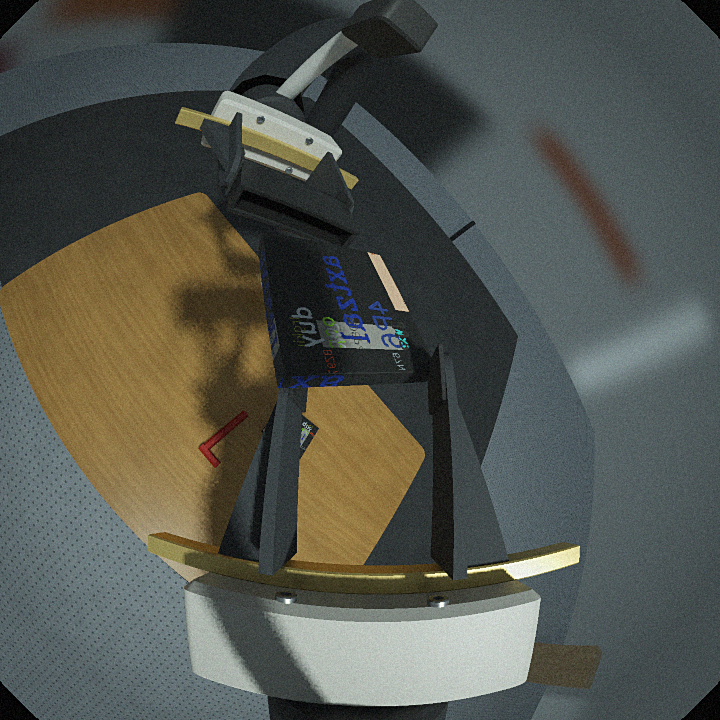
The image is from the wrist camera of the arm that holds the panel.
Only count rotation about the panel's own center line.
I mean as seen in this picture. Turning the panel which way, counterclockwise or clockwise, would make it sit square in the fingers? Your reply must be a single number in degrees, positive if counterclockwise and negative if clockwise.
+28.8
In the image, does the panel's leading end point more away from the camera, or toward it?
away
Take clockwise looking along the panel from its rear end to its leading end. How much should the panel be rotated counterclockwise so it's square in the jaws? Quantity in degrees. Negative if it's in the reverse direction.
+28.8
